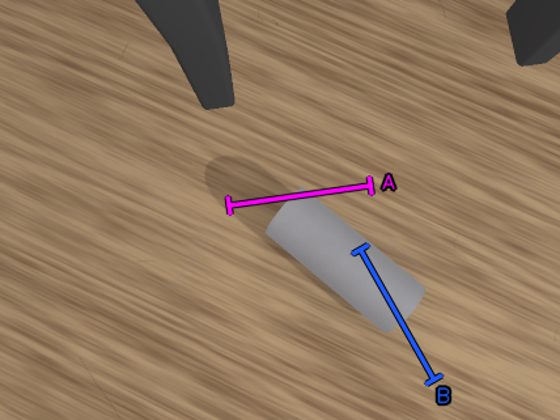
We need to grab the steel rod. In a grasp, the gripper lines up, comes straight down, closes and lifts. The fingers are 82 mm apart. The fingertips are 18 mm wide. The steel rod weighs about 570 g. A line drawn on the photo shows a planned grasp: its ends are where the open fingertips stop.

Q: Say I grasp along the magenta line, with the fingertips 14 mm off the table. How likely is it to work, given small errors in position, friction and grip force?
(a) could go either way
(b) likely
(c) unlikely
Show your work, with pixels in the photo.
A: Open fingertips: (229, 205) and (370, 185)
Way in: clear.
The fingers overlap it by 20 mm from their tips.
They meet a corner or a slope.
That's too steep for friction to hold.
Answer: c
